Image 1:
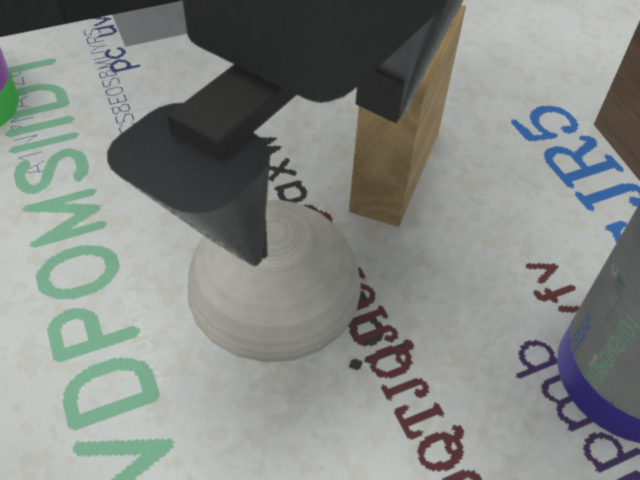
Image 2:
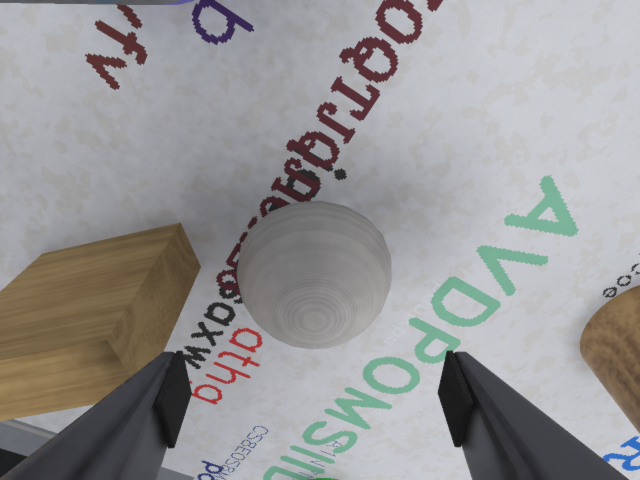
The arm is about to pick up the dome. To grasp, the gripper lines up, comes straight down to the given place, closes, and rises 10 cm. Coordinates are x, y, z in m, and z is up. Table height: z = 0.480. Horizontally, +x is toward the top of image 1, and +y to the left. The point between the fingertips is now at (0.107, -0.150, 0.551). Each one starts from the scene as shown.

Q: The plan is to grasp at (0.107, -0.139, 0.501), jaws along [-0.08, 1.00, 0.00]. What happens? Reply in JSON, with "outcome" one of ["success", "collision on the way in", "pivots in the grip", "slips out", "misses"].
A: {"outcome": "slips out"}

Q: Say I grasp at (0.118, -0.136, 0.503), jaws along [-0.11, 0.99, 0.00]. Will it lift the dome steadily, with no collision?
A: No
